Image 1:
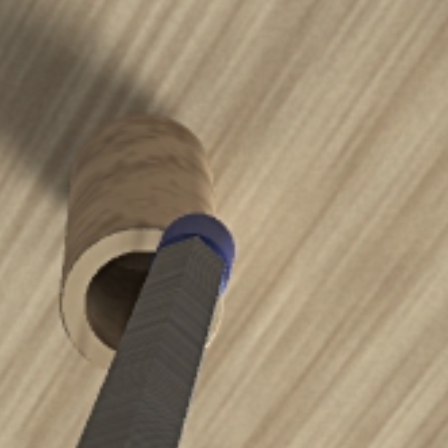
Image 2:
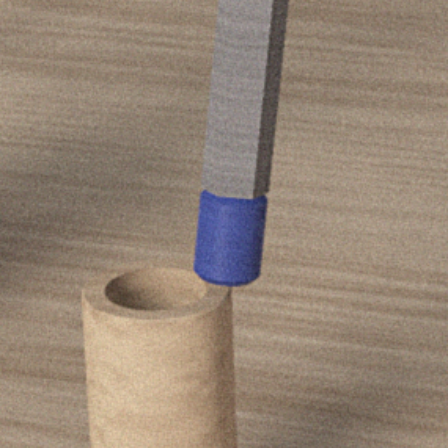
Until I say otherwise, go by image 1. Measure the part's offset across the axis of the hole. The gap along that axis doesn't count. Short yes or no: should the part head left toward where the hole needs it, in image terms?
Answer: Yes
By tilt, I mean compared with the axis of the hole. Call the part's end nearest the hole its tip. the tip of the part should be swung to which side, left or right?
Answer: left
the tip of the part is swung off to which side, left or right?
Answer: right
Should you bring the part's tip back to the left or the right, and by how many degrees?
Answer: The left, 6°
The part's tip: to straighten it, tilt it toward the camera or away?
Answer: Toward, by 9°.
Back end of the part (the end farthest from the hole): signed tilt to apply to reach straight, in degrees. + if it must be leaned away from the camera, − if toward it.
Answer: 9°
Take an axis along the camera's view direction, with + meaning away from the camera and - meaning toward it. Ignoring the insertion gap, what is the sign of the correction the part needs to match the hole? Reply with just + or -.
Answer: +
